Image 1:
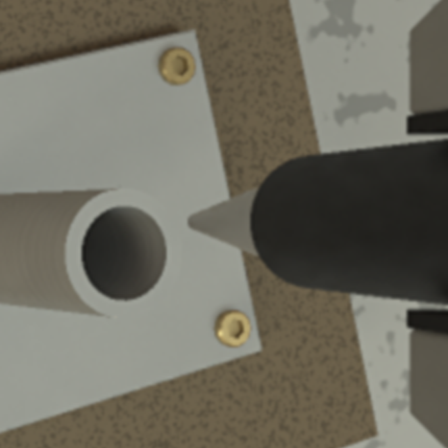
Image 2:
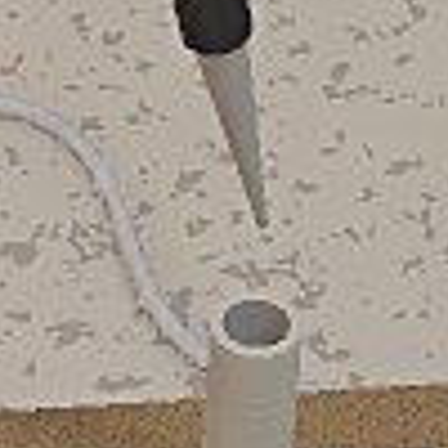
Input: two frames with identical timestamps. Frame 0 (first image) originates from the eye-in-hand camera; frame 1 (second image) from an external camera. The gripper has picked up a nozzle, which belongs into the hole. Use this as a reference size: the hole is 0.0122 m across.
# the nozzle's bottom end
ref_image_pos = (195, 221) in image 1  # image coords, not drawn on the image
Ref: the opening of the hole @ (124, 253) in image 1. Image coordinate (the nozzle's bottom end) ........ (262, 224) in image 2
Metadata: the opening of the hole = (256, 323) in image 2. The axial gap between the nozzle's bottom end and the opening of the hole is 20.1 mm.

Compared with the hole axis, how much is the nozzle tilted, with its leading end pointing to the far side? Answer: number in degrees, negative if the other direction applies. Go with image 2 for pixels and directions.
-1
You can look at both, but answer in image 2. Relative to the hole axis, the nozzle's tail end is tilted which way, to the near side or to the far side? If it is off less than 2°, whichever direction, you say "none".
none
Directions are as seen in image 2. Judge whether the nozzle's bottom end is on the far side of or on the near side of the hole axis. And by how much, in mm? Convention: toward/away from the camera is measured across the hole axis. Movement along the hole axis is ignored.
Far side, 4 mm
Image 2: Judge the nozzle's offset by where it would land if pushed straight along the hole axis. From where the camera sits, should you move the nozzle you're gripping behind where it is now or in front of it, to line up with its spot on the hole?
In front
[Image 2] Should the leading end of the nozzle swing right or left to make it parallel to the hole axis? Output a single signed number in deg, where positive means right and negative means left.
-13
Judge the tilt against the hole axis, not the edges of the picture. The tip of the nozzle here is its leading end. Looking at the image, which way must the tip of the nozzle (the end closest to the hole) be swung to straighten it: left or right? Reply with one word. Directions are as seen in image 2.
left
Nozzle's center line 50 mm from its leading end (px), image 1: (338, 221)
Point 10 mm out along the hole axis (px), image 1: (159, 254)
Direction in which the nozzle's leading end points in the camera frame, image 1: [-0.20, 0.00, 0.98]
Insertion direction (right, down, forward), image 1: [-0.42, 0.00, 0.91]
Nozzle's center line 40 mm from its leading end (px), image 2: (221, 47)
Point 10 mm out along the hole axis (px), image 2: (259, 282)
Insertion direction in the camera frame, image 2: [-0.05, 0.81, 0.59]
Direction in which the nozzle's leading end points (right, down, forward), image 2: [0.18, 0.81, 0.56]
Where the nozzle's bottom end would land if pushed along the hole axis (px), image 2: (256, 307)
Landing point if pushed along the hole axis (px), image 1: (122, 221)
